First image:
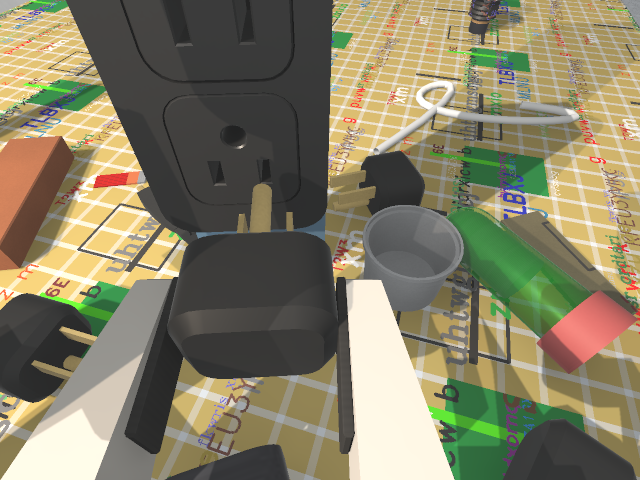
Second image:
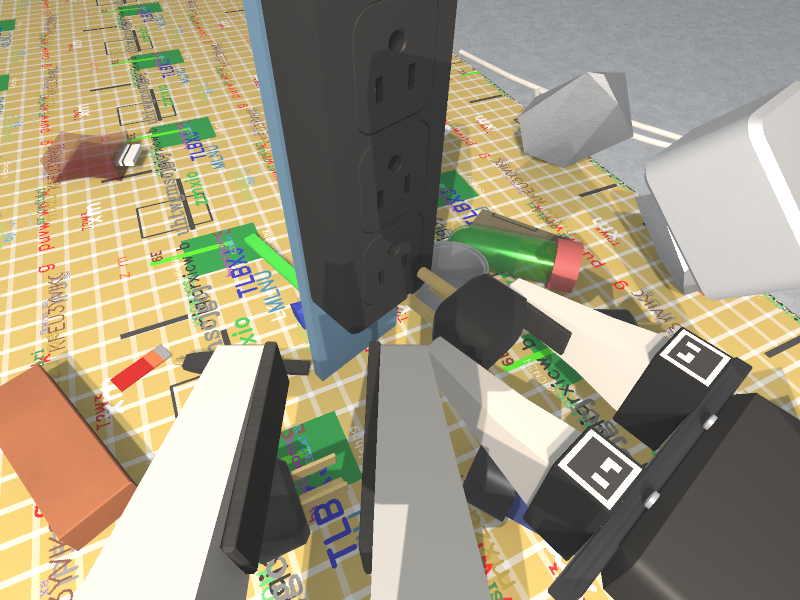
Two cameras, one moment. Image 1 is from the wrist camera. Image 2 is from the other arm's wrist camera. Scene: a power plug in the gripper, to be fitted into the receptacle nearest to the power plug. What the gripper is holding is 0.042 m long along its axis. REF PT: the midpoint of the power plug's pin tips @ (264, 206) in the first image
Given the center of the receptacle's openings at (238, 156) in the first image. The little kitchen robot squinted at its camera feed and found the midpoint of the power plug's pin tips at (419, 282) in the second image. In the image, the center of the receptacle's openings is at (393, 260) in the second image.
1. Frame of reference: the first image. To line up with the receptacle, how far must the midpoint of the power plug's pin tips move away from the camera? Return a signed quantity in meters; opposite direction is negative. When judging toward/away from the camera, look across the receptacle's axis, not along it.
-0.008
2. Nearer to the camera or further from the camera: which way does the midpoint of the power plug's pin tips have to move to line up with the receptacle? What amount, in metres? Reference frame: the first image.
0.008 m nearer
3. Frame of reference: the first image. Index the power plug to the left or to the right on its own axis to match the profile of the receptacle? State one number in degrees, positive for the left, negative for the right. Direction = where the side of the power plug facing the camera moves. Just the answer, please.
0
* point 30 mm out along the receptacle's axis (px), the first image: (226, 245)
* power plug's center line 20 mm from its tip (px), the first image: (261, 267)
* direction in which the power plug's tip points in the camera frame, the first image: [-0.06, -0.76, 0.64]
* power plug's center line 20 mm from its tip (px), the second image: (458, 309)
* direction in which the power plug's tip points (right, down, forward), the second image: [-0.71, -0.54, 0.46]
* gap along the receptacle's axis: 0.008 m
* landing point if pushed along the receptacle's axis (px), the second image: (404, 271)
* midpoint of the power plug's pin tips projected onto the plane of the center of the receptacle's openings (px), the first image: (266, 185)
